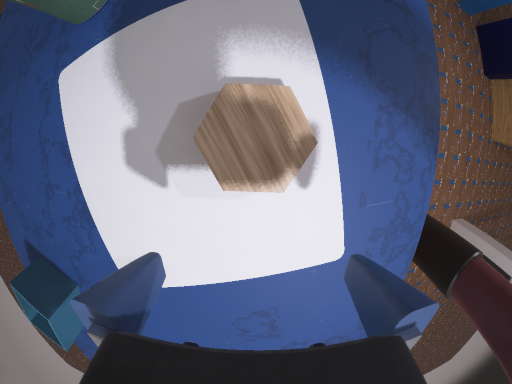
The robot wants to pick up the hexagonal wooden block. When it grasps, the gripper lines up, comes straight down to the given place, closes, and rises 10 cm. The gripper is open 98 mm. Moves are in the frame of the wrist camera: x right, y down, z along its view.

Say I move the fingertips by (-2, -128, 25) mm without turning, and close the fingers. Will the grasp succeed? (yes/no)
no

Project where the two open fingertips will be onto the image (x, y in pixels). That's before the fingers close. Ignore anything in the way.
(182, 66) and (321, 66)
